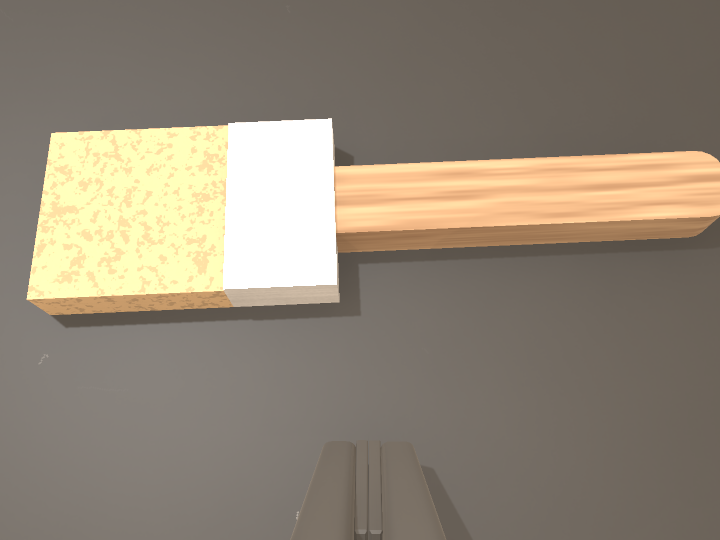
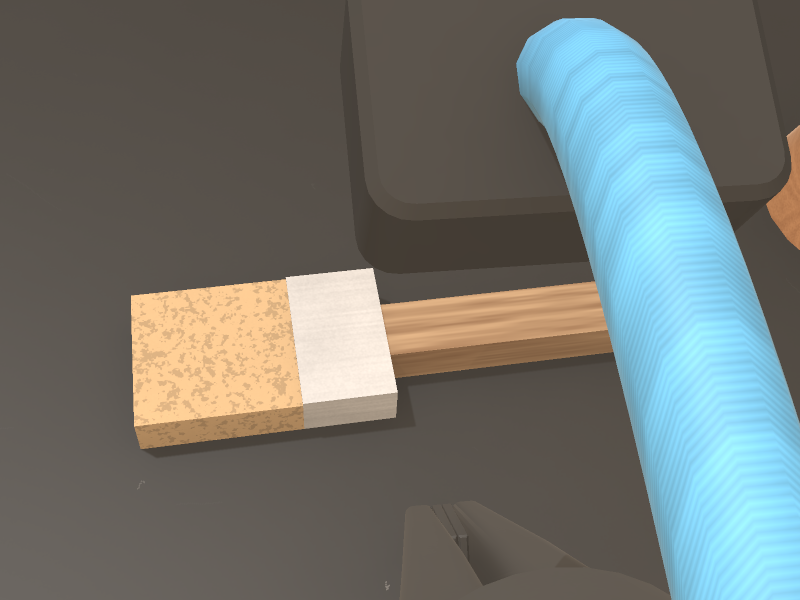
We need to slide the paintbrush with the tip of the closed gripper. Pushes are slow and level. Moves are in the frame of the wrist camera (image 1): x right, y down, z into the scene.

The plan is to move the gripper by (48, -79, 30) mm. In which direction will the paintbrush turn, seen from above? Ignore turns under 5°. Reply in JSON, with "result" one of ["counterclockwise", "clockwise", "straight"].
{"result": "counterclockwise"}

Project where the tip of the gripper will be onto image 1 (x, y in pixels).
(550, 120)

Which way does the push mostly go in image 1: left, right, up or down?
up

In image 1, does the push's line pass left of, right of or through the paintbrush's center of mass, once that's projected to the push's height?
Right of it
